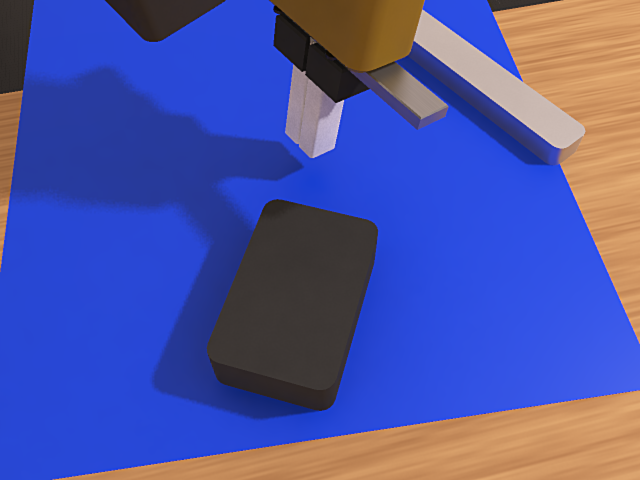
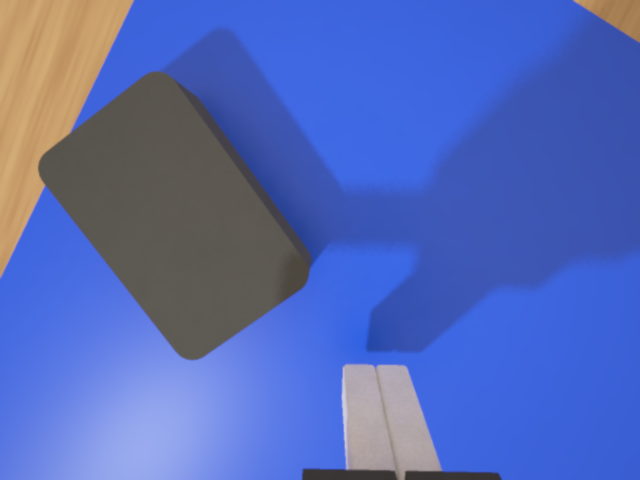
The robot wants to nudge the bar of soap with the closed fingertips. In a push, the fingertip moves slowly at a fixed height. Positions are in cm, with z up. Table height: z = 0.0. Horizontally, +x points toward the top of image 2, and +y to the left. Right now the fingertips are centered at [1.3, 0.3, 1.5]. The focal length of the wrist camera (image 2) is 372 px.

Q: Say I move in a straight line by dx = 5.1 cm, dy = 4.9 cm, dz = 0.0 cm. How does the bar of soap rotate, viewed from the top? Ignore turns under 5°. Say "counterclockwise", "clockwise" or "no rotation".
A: counterclockwise

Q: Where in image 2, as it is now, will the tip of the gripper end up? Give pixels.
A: [225, 232]
